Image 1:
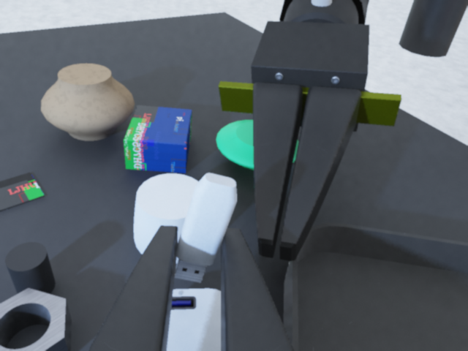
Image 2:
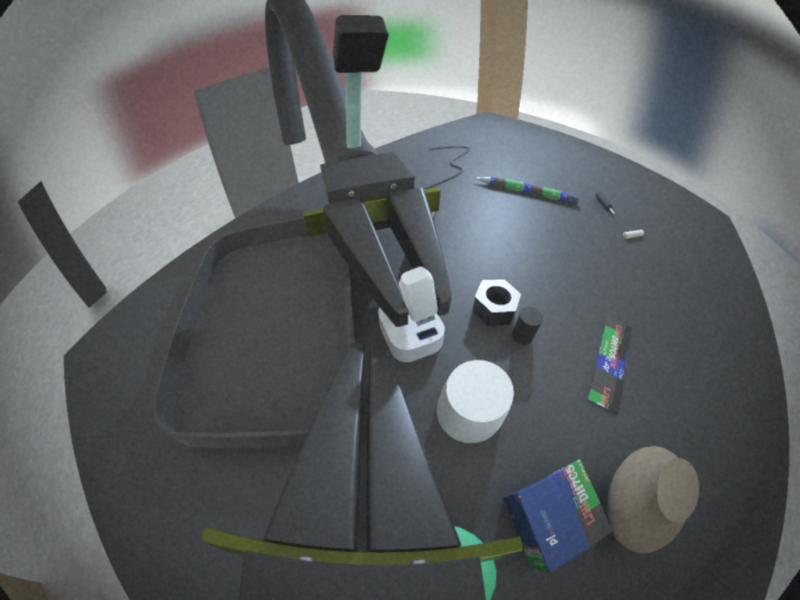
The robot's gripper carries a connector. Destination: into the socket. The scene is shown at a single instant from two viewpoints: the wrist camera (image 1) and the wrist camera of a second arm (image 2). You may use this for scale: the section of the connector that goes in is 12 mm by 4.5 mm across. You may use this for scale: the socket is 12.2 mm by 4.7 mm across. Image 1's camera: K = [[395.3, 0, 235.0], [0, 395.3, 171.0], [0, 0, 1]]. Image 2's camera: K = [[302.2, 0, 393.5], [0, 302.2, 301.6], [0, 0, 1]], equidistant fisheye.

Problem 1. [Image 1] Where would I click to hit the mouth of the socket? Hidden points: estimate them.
(180, 302)

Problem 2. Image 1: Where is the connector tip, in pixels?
(187, 276)

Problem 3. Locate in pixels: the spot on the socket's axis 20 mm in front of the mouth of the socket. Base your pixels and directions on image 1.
(181, 275)

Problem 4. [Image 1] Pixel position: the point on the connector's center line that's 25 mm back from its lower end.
(203, 231)

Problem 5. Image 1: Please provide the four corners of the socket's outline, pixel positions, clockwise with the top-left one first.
(167, 298), (193, 298), (193, 307), (166, 307)

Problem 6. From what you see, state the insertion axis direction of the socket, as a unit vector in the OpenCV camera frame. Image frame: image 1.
[-0.10, 0.79, 0.61]

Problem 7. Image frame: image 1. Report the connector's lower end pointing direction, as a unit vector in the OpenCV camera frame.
[-0.30, 0.85, 0.43]

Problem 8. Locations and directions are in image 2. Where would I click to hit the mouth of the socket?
(427, 333)

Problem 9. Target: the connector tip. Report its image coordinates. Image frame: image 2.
(425, 320)

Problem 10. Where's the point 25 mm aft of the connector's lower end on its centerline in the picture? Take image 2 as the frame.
(420, 300)

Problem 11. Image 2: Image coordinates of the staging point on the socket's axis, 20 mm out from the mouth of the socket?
(428, 314)

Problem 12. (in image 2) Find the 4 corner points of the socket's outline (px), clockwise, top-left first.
(417, 334), (434, 328), (437, 333), (420, 339)

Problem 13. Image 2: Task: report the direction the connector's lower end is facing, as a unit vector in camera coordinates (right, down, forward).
[0.19, 0.47, 0.86]

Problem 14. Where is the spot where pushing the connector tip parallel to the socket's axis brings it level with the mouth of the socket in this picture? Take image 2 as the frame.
(424, 336)

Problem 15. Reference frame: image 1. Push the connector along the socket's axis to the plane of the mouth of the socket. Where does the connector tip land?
(186, 300)

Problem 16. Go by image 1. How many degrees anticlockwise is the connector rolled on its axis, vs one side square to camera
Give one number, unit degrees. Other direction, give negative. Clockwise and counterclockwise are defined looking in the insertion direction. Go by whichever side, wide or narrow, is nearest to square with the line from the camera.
11.0

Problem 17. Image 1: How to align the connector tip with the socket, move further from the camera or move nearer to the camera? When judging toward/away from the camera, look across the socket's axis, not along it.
nearer

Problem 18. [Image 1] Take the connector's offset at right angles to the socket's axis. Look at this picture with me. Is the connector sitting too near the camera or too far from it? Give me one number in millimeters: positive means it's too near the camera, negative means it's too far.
-1 mm

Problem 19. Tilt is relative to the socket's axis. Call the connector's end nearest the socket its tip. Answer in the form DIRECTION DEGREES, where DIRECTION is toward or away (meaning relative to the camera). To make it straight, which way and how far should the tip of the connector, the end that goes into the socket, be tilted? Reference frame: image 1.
away 9.4

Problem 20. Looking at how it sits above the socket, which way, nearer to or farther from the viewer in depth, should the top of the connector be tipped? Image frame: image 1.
Toward the viewer

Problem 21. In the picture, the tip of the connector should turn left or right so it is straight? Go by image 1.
right

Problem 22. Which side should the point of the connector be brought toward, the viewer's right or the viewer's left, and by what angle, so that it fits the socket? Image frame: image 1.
The viewer's right, 12.6°

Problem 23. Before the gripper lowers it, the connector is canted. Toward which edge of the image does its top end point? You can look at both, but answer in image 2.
Left
